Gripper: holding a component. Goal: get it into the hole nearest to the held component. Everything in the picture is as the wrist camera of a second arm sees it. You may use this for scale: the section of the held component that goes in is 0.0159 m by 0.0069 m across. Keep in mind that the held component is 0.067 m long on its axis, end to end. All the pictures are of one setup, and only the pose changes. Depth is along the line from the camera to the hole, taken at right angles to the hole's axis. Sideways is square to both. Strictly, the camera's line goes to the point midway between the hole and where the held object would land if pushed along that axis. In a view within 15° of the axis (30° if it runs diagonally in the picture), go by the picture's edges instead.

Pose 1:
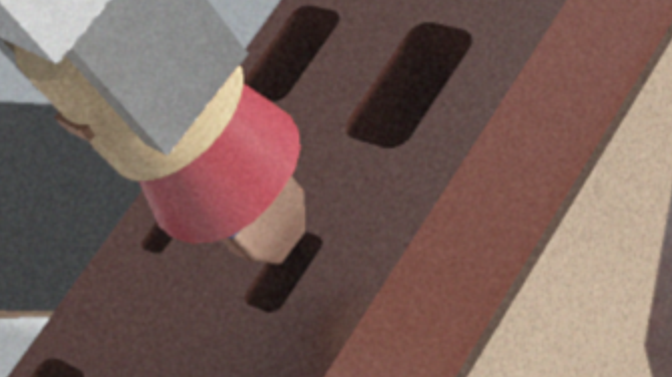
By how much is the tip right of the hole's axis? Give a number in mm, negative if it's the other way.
3.3
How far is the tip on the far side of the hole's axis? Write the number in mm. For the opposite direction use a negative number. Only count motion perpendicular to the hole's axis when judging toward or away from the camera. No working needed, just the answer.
-5.9
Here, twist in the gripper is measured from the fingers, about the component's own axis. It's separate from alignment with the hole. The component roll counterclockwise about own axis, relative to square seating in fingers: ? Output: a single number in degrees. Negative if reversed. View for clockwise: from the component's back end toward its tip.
0
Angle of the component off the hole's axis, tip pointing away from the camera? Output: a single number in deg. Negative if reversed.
0

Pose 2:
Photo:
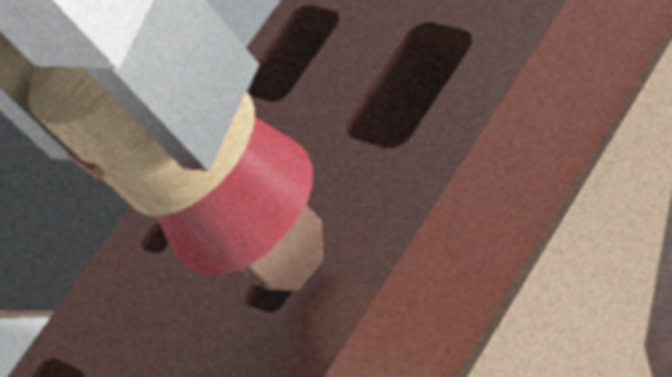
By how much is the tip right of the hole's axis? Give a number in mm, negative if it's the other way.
3.1
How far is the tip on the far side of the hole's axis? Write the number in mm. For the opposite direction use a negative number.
-6.3
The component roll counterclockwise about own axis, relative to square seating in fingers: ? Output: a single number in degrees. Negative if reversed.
-21

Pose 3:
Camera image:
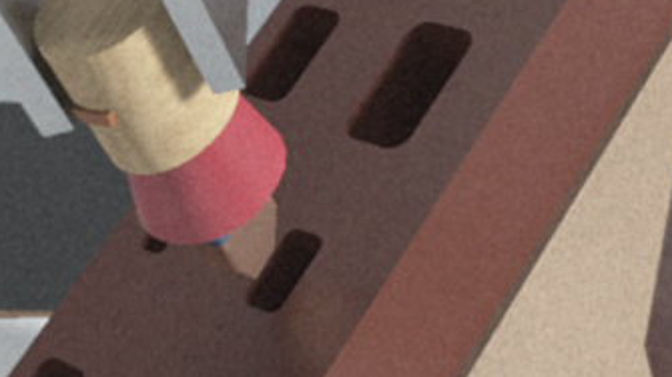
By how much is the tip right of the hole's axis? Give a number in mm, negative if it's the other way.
-2.9
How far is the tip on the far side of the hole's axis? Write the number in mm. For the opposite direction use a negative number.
-1.6
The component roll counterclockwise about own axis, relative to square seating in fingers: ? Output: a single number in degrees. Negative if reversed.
-29
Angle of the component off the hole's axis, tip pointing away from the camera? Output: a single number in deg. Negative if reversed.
-1

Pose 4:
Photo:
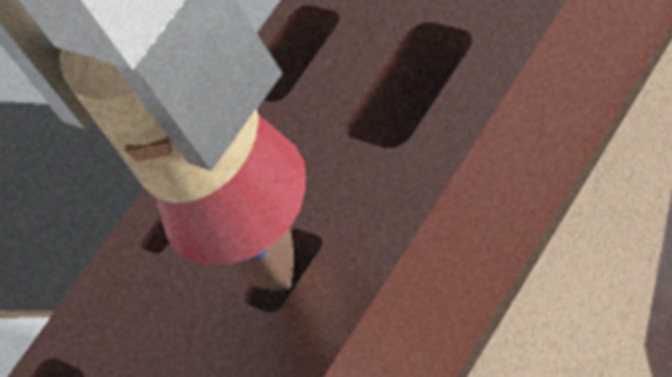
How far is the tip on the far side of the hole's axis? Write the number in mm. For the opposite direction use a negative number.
-1.8
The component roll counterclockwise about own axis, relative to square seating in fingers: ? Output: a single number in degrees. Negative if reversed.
31
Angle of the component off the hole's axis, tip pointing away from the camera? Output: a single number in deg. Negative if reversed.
1

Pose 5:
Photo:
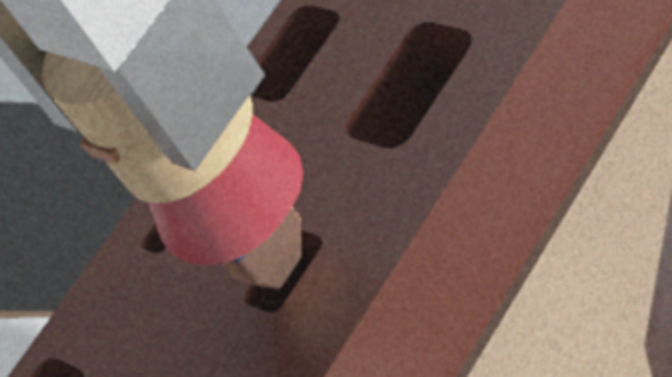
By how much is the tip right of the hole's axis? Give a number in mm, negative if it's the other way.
0.0
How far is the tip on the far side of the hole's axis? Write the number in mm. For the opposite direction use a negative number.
0.0
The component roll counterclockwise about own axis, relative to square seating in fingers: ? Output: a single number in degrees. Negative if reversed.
0
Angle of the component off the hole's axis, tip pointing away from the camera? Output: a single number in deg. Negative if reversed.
0
